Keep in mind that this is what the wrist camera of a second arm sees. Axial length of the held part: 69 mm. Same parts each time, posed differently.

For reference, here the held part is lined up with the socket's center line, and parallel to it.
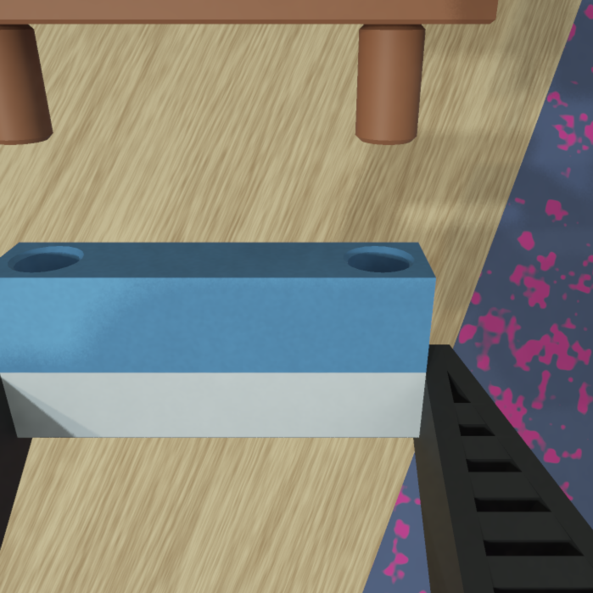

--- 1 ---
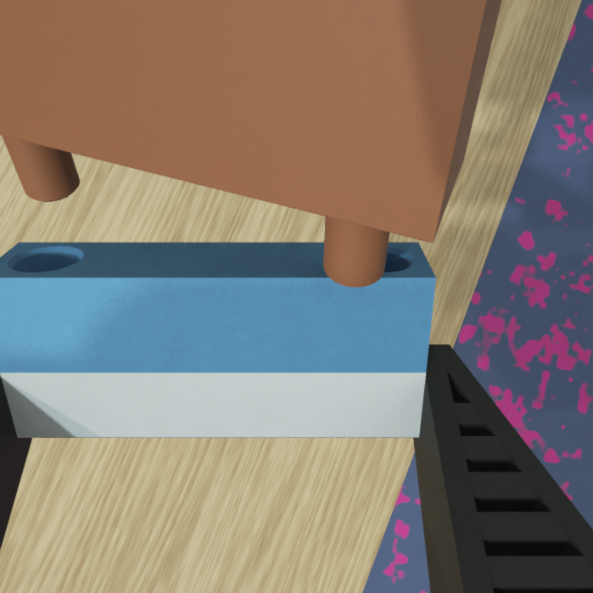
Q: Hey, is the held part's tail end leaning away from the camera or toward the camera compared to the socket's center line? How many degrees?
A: 20 deg toward

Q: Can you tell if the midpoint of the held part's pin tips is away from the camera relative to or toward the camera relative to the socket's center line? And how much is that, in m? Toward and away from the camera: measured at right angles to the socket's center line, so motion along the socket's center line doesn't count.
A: 0.001 m away
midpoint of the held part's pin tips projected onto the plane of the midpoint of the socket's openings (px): (195, 256)

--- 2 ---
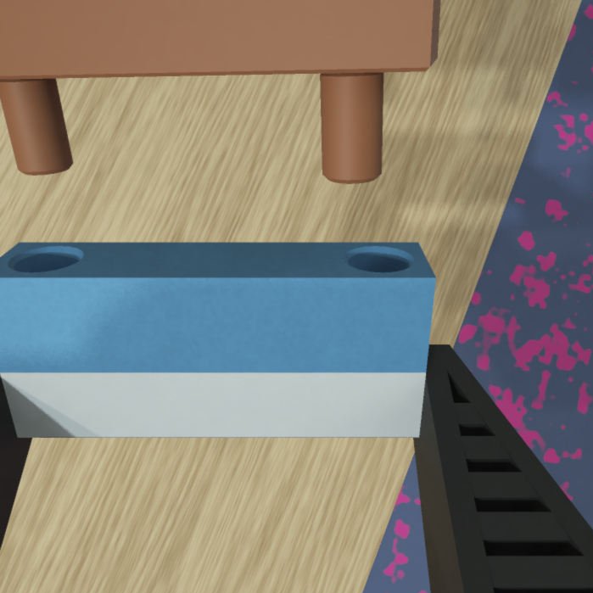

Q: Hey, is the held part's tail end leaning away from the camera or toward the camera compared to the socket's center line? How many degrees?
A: 1 deg away

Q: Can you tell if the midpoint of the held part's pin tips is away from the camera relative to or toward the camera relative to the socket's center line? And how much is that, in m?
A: 0.006 m away
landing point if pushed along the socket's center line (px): (195, 243)

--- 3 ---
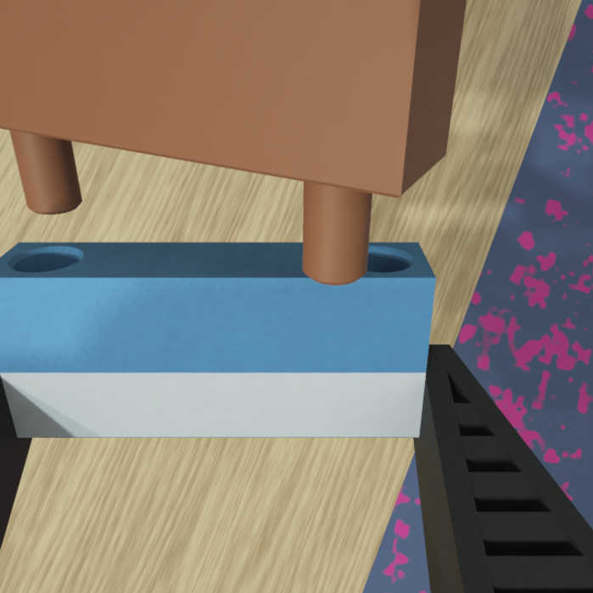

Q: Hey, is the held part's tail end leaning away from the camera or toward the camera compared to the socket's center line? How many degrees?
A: 4 deg toward
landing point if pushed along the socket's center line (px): (181, 259)

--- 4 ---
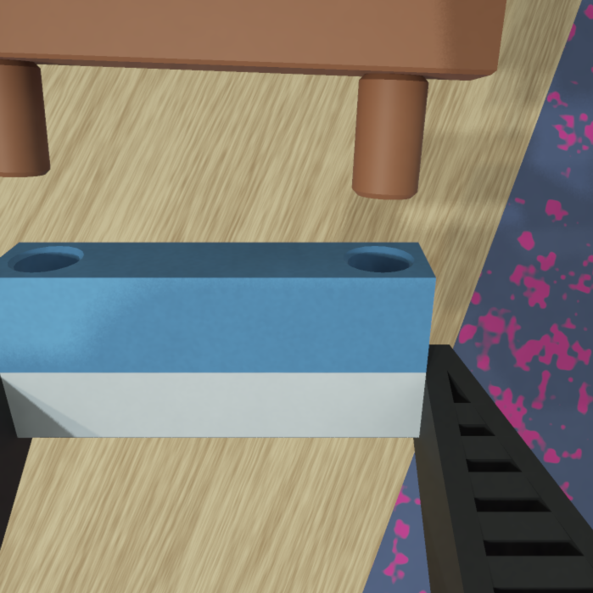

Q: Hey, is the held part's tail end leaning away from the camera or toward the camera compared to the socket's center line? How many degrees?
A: 7 deg away

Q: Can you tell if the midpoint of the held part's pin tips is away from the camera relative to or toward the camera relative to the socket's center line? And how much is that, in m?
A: 0.004 m toward
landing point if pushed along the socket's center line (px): (202, 272)

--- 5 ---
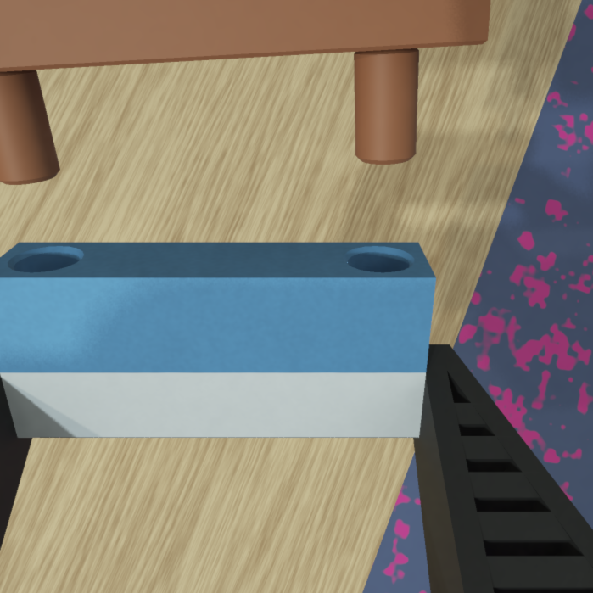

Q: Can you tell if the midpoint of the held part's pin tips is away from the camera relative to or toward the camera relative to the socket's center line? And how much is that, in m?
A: 0.000 m
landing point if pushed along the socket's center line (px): (213, 258)
